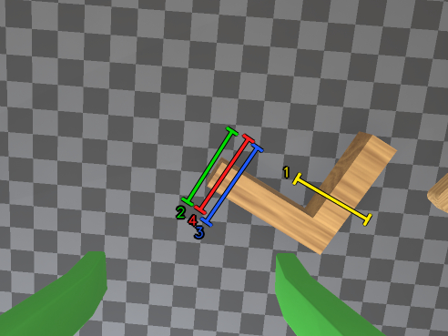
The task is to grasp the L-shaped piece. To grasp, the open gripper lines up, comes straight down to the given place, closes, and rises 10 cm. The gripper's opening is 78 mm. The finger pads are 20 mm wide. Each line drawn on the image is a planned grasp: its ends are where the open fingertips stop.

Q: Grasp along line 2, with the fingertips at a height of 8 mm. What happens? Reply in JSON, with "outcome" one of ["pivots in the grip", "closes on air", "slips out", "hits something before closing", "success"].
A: {"outcome": "success"}
